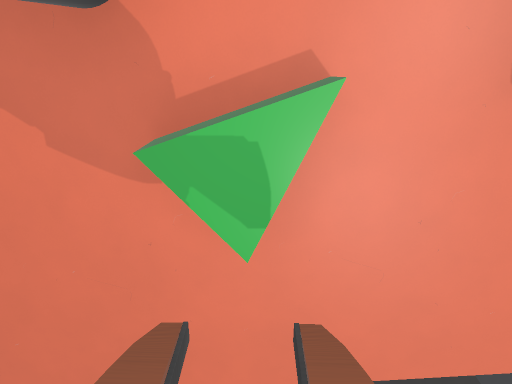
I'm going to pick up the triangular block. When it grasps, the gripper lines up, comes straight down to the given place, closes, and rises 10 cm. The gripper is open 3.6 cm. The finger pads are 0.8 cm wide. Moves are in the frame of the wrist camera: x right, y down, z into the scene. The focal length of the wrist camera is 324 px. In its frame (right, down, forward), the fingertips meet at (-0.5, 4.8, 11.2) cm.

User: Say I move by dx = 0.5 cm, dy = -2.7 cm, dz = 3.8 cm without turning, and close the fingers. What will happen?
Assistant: The fingers miss it, and close on air.
